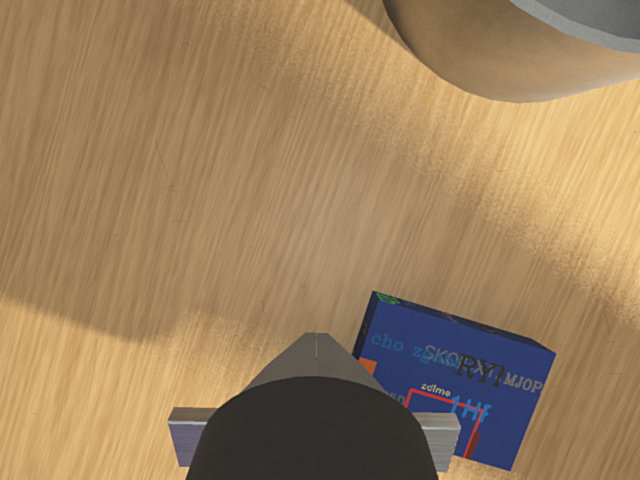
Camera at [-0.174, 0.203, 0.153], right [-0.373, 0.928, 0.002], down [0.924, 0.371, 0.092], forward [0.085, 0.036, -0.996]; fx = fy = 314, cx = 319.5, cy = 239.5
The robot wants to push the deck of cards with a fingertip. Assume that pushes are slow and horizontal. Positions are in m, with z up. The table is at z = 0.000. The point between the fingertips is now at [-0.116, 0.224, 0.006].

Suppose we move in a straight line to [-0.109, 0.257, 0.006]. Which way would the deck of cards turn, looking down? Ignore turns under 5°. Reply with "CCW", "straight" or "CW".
CCW
